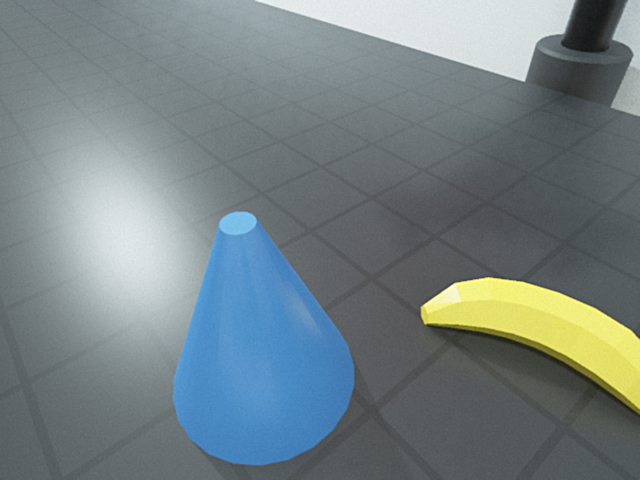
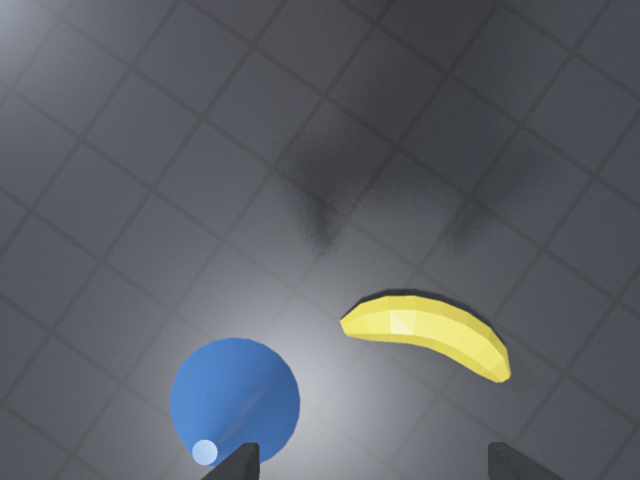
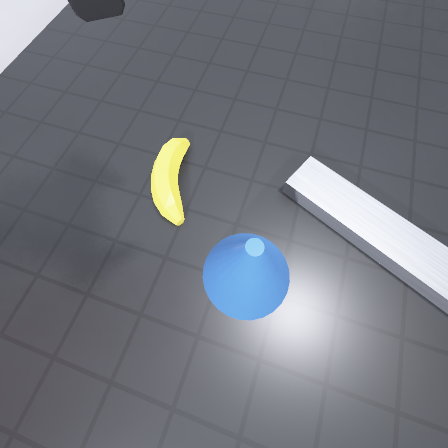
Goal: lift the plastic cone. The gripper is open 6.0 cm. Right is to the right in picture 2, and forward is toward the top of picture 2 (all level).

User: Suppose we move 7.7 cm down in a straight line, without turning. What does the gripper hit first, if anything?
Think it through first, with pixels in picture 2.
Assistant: Path of the gripper's tip: (373, 460) to (360, 388)
Height above the table: 18.1 cm to 10.4 cm
Nothing is in the way.
Answer: Nothing
